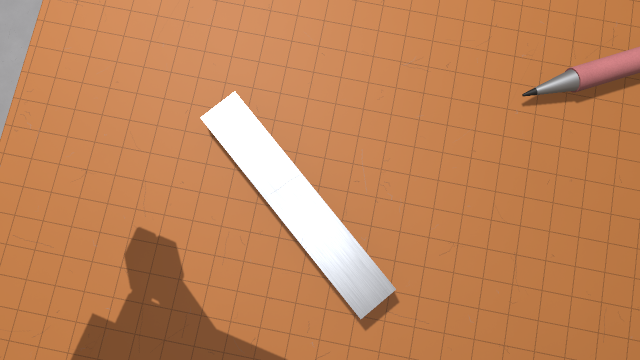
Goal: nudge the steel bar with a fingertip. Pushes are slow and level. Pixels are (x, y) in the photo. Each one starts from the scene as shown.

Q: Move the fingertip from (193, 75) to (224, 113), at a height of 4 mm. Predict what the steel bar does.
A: It slides along with almost no turn.

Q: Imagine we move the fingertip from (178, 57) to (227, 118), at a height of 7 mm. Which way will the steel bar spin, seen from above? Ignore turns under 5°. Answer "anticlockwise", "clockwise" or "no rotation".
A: no rotation

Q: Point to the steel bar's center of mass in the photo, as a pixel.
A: (296, 202)

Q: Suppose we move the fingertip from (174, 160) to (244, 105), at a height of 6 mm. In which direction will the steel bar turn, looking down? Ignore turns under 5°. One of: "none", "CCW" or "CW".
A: CW

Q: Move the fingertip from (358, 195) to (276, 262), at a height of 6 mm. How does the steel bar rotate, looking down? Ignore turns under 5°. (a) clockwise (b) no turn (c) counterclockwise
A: a

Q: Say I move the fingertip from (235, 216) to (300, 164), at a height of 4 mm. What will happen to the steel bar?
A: It slides, and turns clockwise by about 30° (seen from above).

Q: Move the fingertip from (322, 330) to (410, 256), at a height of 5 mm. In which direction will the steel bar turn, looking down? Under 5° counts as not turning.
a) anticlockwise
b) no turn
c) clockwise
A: a

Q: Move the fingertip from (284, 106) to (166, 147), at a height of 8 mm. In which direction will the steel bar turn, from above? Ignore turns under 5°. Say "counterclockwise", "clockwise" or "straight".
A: counterclockwise

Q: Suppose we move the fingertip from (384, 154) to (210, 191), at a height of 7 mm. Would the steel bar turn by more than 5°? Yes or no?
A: Yes

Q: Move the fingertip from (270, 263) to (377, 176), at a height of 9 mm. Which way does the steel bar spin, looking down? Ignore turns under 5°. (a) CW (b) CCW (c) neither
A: b
